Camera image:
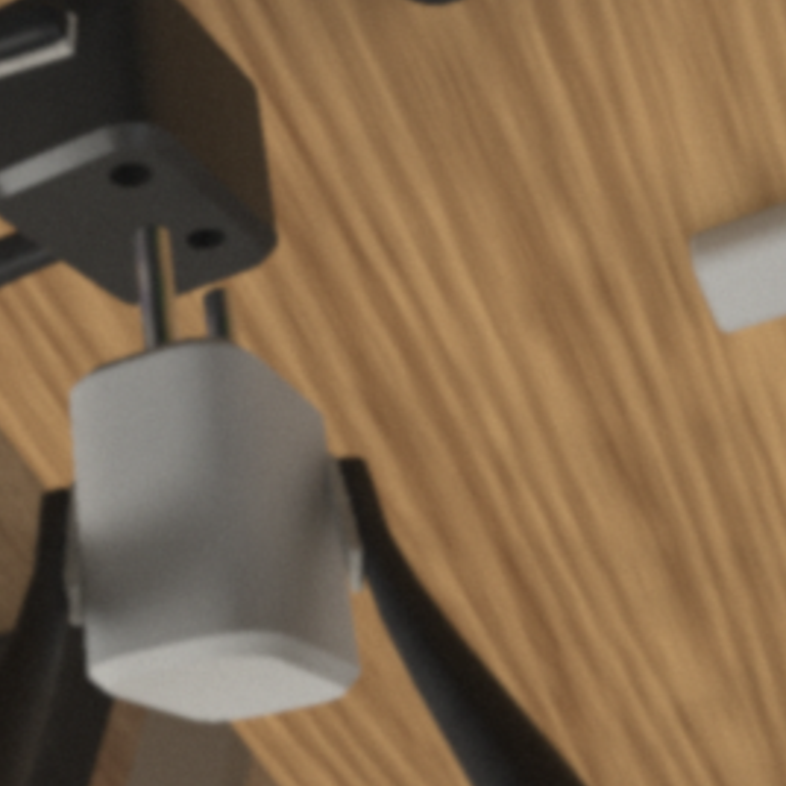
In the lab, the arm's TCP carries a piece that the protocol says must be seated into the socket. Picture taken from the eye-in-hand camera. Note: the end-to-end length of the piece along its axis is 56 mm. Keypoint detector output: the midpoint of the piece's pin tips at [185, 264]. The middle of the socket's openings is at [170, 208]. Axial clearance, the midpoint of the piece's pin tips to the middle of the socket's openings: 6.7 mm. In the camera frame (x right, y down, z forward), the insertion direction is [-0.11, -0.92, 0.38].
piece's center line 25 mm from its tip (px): [205, 440]
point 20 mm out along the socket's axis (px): [184, 345]
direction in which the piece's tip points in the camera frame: [-0.11, -0.92, 0.38]
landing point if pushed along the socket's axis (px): [180, 220]
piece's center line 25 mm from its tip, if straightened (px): [205, 440]

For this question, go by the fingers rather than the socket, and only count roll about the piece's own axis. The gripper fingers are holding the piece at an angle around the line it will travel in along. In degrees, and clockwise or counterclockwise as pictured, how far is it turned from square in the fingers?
24 degrees, counterclockwise

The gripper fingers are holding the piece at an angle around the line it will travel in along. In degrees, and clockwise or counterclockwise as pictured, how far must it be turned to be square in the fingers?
24 degrees, clockwise

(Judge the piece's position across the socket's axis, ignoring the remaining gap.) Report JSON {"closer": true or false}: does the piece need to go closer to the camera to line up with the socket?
{"closer": true}

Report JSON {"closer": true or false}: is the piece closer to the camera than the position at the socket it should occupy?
{"closer": false}

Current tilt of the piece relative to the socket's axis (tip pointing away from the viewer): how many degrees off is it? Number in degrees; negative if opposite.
0

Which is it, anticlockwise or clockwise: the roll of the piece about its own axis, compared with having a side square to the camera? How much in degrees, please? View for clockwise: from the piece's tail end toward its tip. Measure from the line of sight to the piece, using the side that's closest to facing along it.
24° anticlockwise

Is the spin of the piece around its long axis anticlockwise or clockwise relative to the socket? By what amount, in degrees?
3° clockwise

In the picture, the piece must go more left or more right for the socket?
More left

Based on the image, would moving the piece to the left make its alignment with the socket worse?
No
